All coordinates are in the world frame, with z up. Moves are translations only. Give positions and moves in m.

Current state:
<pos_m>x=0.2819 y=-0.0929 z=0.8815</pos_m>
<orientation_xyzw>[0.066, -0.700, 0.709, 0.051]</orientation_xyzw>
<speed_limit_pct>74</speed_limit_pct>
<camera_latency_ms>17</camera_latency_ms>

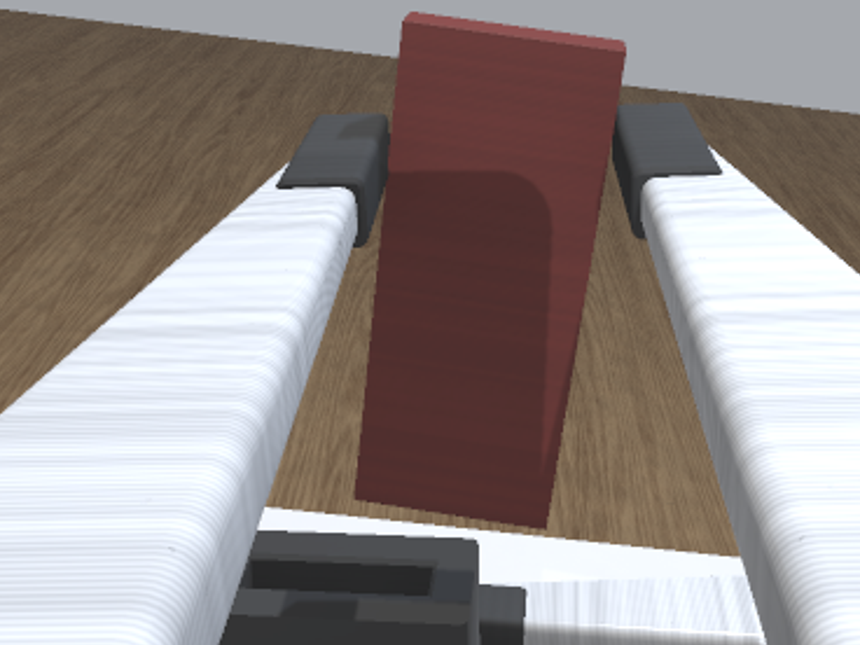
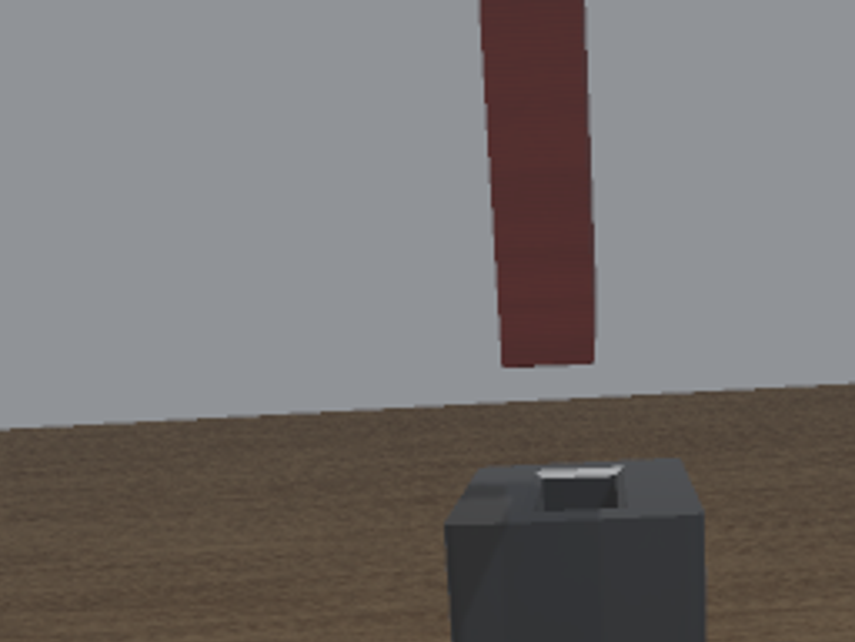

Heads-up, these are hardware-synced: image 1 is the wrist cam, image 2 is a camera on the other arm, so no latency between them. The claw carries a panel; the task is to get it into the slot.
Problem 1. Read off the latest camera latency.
17 ms
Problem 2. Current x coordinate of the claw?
0.2819 m
